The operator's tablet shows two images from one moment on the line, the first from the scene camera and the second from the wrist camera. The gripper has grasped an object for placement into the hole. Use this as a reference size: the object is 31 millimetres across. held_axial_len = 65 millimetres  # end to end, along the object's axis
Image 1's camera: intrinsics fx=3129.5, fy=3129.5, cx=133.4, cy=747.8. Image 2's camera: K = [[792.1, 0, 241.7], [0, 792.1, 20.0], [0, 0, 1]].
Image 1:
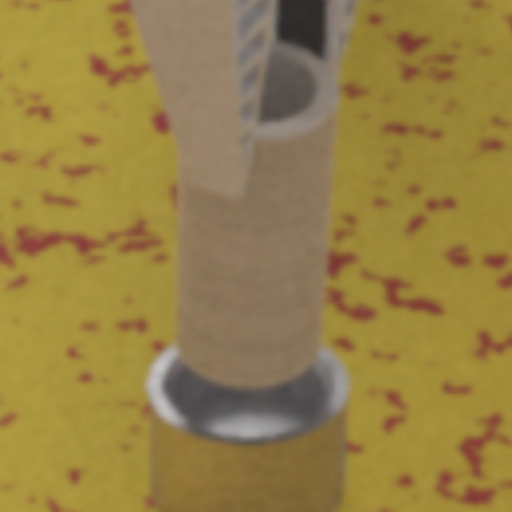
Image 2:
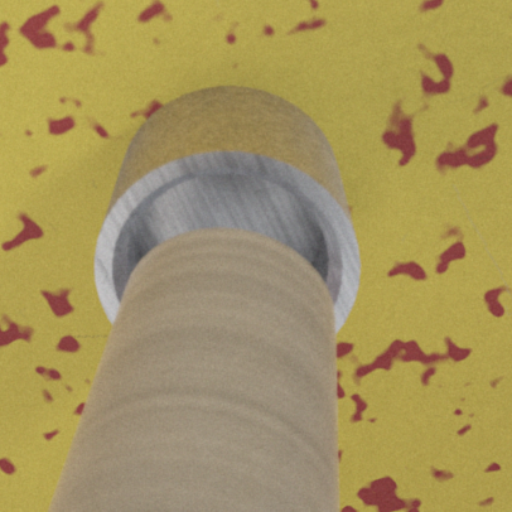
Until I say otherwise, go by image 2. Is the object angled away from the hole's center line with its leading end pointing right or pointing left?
Right
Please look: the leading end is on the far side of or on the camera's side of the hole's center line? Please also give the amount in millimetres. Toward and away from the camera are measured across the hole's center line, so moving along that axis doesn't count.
0 mm
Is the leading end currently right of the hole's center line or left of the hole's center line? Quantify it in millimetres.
0 mm
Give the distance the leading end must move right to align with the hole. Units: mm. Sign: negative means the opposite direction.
0
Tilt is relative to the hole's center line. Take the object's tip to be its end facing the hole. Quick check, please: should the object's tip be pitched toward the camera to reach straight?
No
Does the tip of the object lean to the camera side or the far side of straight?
It leans to the camera side, by 5°.
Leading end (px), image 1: (248, 337)
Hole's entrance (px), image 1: (248, 383)
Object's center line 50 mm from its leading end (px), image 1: (256, 148)
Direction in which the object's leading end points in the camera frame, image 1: [-0.01, 0.65, 0.76]
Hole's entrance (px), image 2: (227, 272)
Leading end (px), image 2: (228, 317)
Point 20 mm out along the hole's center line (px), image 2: (224, 358)
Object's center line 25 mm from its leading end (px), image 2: (204, 468)
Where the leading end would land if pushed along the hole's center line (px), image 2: (229, 270)
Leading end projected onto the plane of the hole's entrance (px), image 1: (247, 382)
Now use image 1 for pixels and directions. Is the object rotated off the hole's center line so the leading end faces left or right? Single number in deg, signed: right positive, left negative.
-2
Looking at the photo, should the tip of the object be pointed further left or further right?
It should be pointed further right.
